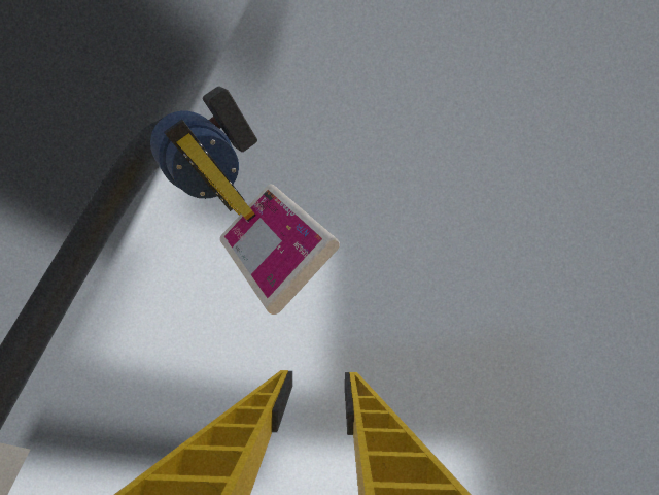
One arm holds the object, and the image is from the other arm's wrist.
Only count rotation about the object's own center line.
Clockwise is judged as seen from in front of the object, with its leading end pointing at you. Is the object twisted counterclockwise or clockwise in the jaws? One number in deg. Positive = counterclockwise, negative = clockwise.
11
